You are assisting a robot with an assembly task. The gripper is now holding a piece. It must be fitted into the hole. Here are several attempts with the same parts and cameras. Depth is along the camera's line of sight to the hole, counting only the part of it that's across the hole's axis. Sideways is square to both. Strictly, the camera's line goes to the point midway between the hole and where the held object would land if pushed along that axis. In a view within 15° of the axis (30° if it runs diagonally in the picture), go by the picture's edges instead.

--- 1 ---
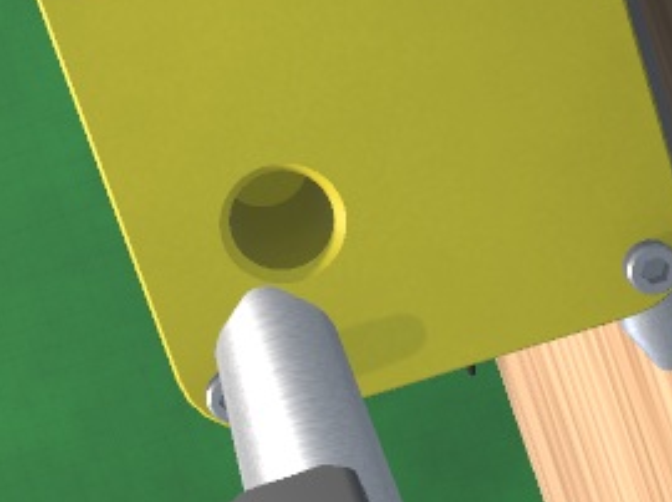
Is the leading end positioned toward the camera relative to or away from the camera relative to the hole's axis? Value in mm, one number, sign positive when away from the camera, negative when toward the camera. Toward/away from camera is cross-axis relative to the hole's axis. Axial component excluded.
0.4
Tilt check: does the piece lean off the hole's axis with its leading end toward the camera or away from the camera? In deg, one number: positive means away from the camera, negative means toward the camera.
-9
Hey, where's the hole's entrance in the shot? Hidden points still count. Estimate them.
(282, 224)
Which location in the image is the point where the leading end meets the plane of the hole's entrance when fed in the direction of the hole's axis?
(247, 236)
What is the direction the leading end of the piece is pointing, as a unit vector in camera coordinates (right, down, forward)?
[-0.02, -0.34, 0.94]
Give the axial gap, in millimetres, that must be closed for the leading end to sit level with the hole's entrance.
20.7 mm

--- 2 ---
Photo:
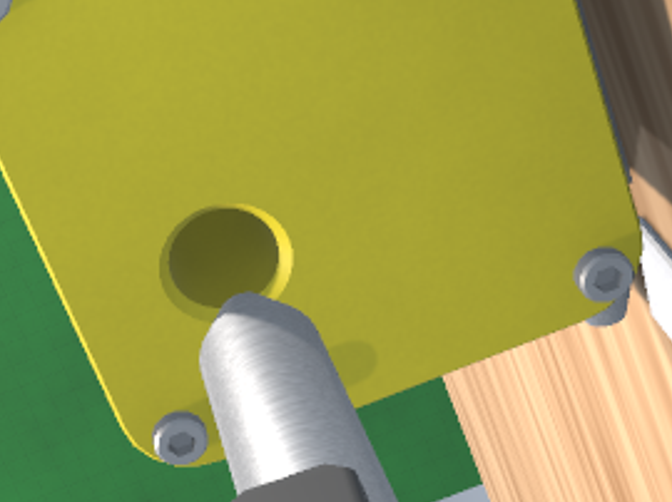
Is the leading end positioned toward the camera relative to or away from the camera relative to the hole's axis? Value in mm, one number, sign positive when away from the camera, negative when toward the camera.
0.1
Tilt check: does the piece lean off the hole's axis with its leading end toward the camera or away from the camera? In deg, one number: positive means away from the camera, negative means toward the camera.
0
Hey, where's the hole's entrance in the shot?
(225, 264)
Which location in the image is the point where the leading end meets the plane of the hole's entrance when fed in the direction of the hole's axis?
(226, 264)
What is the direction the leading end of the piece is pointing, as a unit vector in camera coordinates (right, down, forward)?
[-0.07, -0.32, 0.95]
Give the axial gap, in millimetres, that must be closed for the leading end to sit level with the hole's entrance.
10.5 mm

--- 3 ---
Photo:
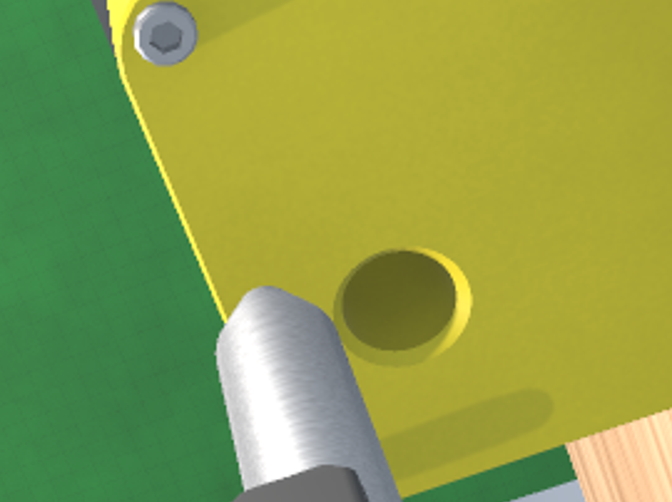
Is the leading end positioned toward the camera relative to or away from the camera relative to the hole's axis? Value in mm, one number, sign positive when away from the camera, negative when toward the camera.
-8.5
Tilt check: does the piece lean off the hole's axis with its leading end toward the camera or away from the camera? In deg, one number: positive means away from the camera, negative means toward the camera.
0
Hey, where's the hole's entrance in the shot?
(402, 308)
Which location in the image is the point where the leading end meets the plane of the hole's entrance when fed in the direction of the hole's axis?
(257, 281)
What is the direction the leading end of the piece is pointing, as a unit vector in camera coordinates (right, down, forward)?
[-0.02, -0.34, 0.94]
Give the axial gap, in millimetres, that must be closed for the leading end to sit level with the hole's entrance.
5.4 mm

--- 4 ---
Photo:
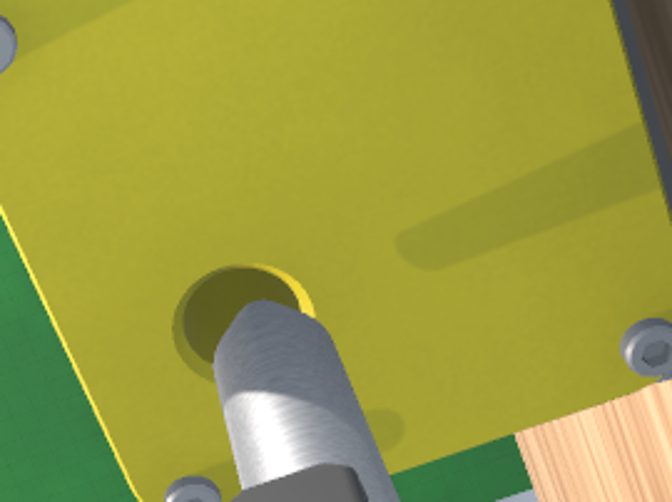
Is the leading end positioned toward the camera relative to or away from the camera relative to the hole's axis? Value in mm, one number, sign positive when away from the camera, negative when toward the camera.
-0.6
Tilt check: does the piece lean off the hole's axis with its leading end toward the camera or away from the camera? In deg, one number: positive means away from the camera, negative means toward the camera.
2
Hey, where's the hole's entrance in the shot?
(243, 326)
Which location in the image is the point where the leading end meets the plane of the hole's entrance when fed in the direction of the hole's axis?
(260, 316)
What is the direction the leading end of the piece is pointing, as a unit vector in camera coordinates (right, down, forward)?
[-0.03, -0.30, 0.95]
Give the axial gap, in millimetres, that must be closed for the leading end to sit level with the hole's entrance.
1.5 mm

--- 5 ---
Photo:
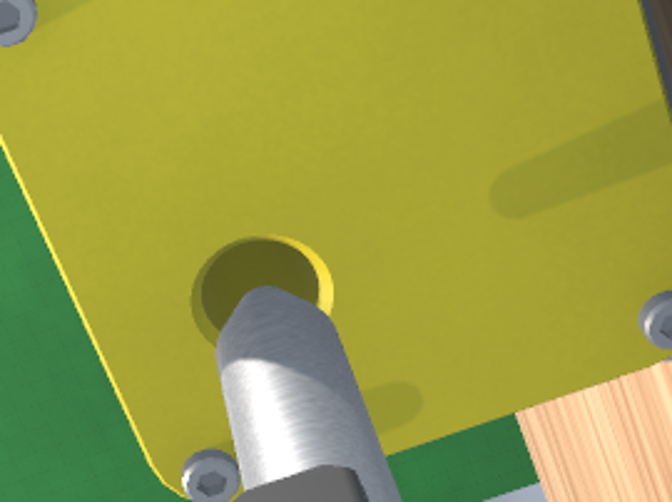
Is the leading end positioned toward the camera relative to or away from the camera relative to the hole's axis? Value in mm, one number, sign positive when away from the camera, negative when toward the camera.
0.0
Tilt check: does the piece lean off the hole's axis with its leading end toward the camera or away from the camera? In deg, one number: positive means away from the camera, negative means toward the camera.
0
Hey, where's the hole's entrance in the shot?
(262, 298)
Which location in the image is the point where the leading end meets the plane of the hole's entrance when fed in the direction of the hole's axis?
(262, 298)
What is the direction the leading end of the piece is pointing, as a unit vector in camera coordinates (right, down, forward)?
[-0.02, -0.34, 0.94]
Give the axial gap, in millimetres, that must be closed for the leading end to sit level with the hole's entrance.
2.3 mm

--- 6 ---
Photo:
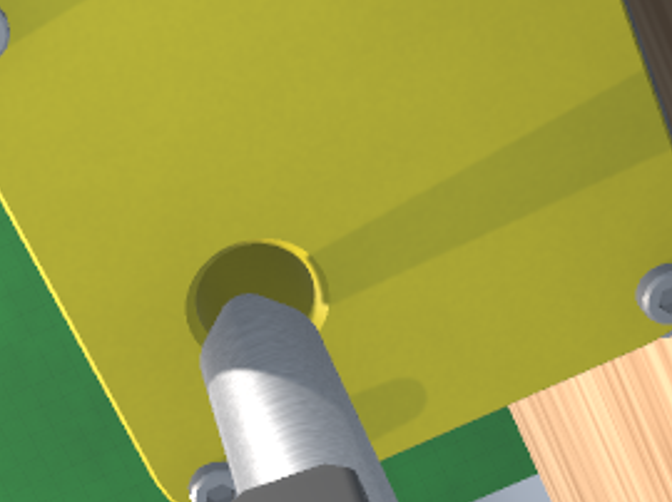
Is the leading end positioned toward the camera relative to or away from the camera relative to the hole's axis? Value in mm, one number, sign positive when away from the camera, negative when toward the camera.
1.0
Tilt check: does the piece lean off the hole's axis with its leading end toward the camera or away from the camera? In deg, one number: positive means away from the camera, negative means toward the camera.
0
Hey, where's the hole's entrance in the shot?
(257, 303)
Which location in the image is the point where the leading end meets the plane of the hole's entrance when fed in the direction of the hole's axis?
(246, 317)
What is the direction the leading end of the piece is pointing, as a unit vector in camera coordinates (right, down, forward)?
[-0.07, -0.32, 0.95]
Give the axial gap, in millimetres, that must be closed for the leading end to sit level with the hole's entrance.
0.1 mm

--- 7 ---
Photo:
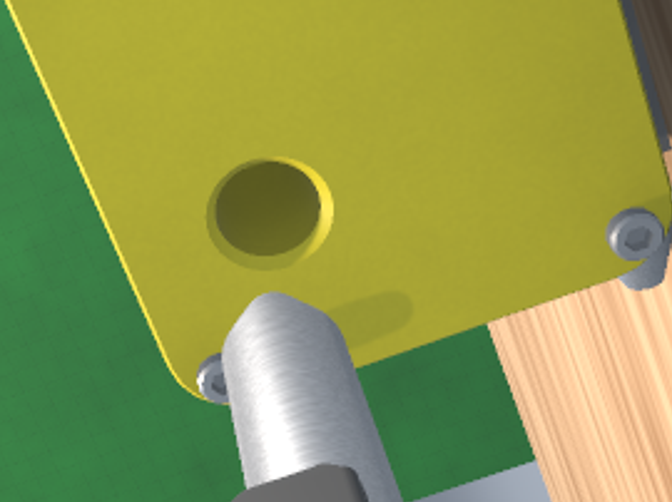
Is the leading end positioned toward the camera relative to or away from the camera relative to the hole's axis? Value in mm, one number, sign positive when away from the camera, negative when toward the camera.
0.1
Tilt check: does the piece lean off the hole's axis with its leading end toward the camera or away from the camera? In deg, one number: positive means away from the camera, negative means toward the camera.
1
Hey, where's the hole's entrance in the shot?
(269, 214)
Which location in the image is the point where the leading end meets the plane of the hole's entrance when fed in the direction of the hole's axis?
(244, 222)
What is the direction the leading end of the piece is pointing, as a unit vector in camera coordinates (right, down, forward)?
[0.00, -0.33, 0.95]
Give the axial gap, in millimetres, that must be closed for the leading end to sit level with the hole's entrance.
19.1 mm
